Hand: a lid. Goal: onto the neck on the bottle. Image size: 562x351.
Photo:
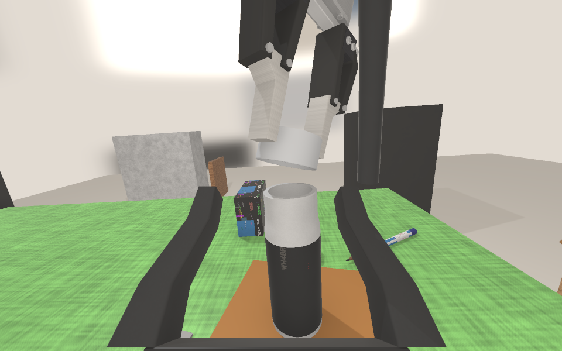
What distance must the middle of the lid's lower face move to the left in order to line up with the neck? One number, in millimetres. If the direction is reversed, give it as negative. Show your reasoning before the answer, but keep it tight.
Leading end at (285, 164), neck at (289, 189)
Gap along the axis ≈ 18.3 mm
Pushed straight on, it lands at (287, 189)
Its miss has a component of 2.5 px to the left
Scale that way ≈ 1.37 px/mm
Offset = 2.5 / 1.37 = 1.8 mm
Answer: -1.8
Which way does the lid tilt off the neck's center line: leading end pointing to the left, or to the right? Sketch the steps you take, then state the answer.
Leading end at (285, 164)
20 mm back along its center line: (291, 137)
If it were straight, that would be at (284, 136)
The difference has a component of 7.0 px to the right
At about 1.43 px/mm, that's 7.0 / 1.43 = 4.9 mm
Its top leans asin(4.9 / 20) = 14° that way, so its leading end points to the left
Answer: left
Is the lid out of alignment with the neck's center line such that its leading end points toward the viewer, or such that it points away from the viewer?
toward
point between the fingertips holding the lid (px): (289, 149)
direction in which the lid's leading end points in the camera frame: [-0.19, 0.98, -0.01]
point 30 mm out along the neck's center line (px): (287, 148)
